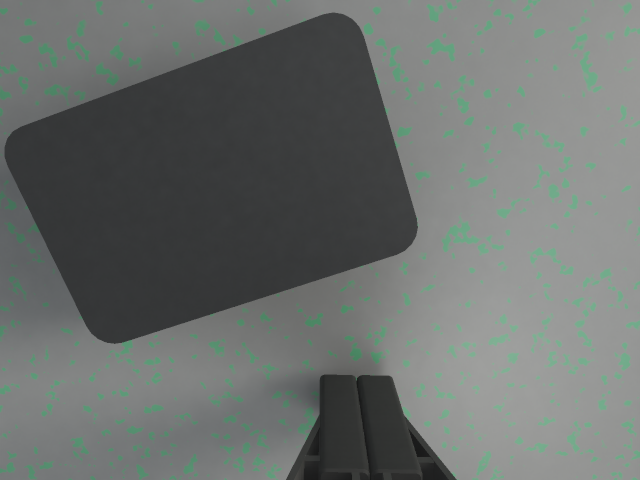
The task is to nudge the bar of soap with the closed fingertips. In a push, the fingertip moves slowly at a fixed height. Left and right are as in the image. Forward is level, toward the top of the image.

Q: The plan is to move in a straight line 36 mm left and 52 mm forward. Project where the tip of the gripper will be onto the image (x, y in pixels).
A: [232, 237]

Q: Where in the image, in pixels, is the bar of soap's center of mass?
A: [227, 188]

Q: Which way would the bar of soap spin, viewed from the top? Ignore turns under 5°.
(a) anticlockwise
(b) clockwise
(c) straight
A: b

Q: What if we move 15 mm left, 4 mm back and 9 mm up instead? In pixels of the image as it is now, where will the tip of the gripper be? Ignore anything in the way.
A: [306, 432]

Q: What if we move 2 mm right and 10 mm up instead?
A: [366, 424]

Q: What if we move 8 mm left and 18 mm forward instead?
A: [329, 350]

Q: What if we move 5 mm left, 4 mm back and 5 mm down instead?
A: [337, 404]
